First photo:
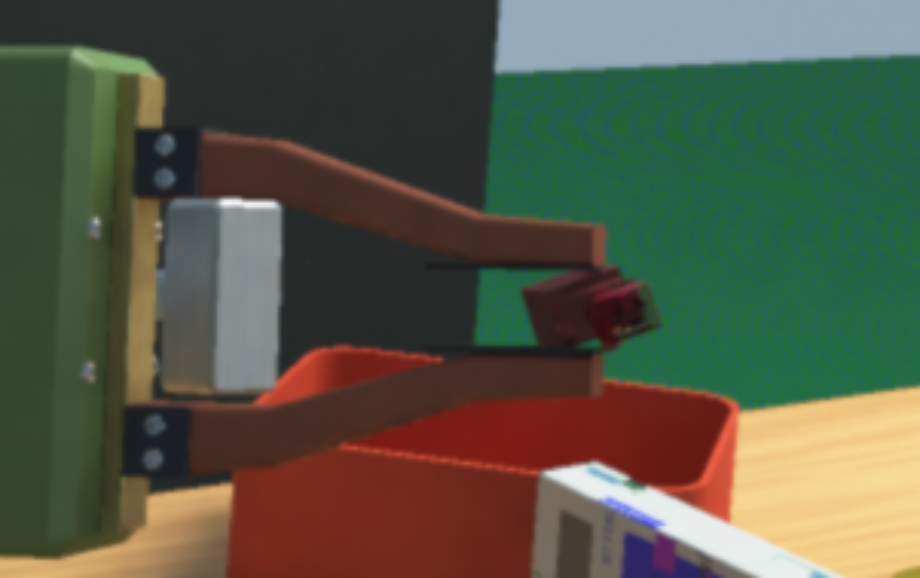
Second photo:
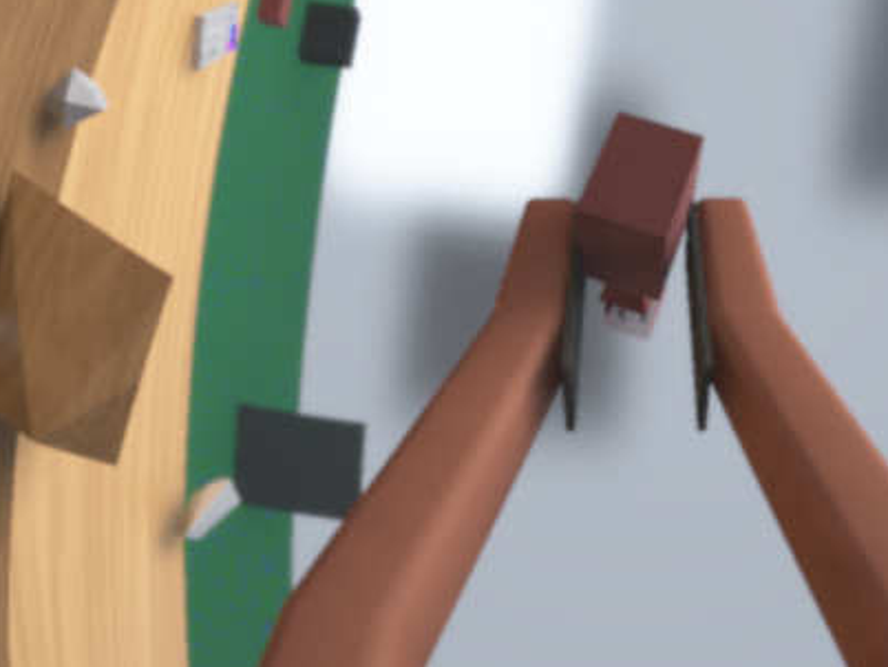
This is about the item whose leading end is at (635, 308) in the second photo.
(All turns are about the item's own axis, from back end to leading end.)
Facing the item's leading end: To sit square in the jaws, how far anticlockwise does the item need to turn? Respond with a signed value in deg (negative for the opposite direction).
-19

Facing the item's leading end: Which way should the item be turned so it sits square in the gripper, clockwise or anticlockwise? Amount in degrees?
19 deg clockwise

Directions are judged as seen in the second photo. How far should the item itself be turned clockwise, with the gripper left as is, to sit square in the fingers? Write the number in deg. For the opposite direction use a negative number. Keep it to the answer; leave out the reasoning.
-19

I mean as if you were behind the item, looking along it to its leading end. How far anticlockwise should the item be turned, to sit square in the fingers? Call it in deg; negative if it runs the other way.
+19
